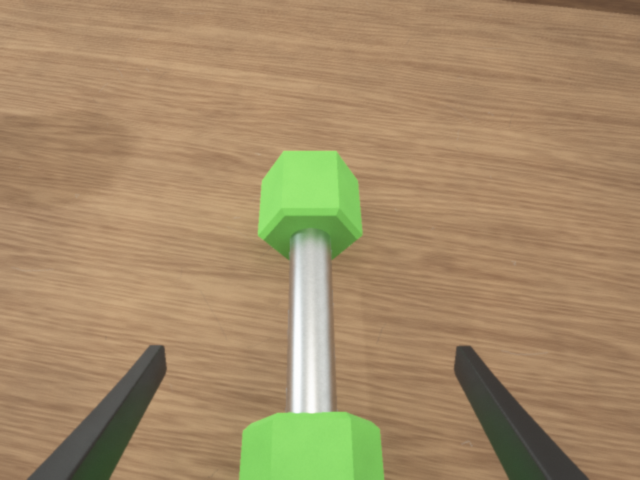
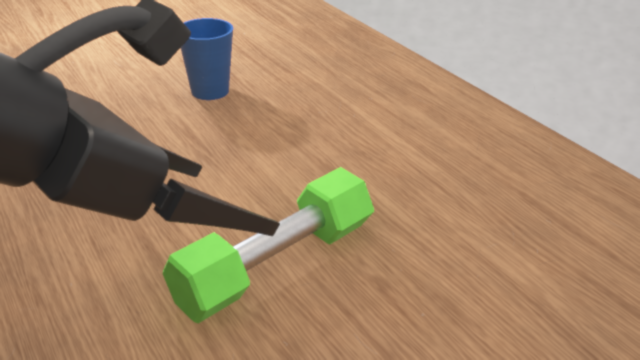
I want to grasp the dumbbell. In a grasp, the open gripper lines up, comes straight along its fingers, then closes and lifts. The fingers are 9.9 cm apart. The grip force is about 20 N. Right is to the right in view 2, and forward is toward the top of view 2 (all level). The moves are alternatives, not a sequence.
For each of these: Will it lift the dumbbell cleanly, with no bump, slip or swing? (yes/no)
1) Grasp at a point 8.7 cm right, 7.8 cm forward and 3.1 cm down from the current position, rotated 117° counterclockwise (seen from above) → no
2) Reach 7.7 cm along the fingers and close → no
